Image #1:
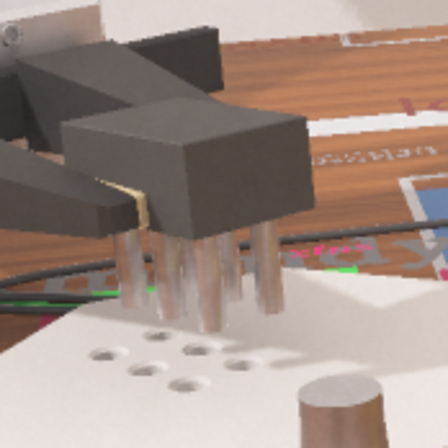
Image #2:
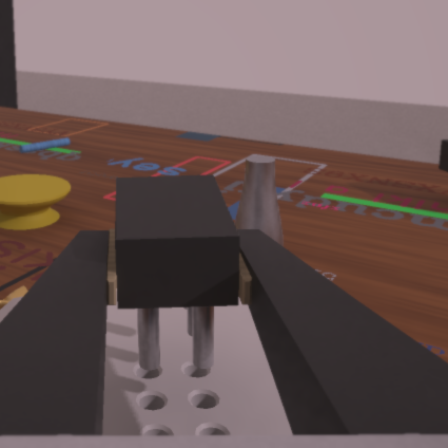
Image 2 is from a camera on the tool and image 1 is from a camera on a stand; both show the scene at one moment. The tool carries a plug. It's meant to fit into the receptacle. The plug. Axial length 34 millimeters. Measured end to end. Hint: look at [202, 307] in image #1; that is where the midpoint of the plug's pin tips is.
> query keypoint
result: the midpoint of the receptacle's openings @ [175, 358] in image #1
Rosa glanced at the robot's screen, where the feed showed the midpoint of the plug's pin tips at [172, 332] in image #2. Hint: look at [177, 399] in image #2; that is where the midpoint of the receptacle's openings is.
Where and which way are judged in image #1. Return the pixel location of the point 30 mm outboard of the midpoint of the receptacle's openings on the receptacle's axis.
[157, 197]
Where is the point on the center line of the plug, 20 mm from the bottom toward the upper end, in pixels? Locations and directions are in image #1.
[190, 196]
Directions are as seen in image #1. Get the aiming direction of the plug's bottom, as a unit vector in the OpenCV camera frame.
[0.07, 0.97, 0.24]
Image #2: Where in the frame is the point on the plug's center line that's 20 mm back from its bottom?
[171, 256]
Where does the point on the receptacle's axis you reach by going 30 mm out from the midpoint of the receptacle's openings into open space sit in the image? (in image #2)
[179, 278]
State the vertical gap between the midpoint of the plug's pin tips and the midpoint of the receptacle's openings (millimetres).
11.5
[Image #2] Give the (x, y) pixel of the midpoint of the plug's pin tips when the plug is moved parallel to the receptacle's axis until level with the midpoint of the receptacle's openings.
[171, 375]
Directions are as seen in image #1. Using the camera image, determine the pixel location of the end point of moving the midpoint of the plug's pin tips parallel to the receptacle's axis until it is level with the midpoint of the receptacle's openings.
[208, 369]
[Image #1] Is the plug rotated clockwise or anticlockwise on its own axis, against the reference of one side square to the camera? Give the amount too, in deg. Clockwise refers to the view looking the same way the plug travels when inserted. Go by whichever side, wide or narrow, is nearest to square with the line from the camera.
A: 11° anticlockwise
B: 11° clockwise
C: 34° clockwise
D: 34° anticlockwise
D
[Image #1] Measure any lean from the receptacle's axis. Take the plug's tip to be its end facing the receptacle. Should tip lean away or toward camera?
away
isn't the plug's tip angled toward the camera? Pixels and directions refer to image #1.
yes
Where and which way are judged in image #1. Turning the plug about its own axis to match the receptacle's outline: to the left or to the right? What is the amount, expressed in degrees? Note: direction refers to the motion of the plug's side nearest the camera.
2° right
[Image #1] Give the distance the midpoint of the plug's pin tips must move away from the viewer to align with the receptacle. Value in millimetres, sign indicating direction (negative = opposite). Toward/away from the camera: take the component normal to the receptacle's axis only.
+7.5
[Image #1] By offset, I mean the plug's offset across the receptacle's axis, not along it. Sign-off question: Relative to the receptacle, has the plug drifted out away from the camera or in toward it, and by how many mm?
In toward the camera, 7.5 mm
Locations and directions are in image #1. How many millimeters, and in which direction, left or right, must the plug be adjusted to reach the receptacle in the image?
5.6 mm, left
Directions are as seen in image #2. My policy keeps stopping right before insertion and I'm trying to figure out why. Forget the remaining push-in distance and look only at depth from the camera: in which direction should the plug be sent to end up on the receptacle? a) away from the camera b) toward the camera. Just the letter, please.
b
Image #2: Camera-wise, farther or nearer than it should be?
Farther
